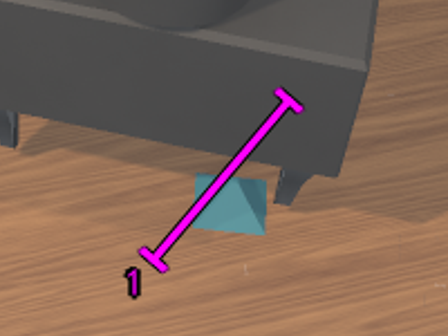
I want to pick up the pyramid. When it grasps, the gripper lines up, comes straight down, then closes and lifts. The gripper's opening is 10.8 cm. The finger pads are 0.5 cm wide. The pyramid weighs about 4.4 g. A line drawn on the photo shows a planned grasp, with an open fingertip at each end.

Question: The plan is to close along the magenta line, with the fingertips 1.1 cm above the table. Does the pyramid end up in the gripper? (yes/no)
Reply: no
